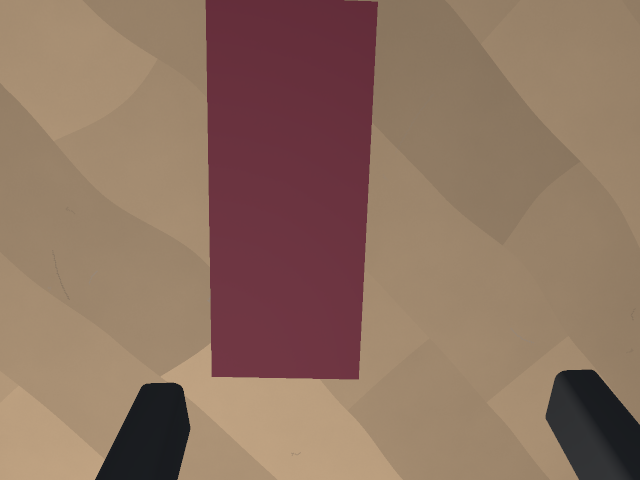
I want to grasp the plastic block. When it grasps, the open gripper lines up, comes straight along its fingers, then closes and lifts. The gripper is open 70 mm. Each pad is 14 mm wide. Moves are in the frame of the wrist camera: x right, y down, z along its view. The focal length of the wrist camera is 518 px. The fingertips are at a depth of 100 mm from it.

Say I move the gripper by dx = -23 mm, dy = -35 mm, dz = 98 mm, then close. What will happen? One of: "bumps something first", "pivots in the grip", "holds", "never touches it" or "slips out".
never touches it
